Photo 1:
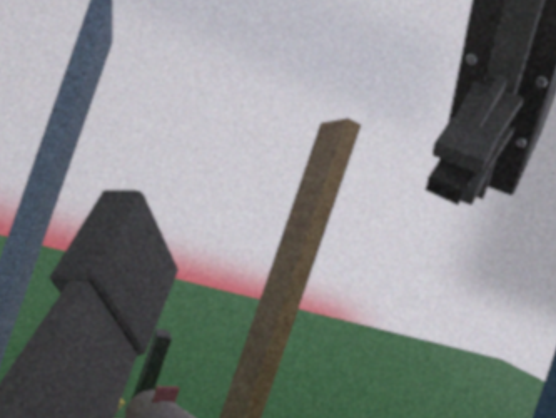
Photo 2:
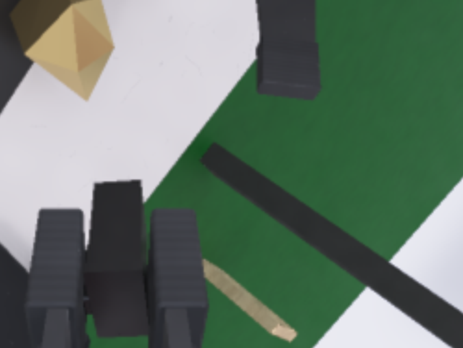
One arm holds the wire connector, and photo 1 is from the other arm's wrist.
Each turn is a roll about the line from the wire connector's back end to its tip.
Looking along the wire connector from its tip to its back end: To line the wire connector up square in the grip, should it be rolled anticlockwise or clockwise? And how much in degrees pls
6.5° anticlockwise
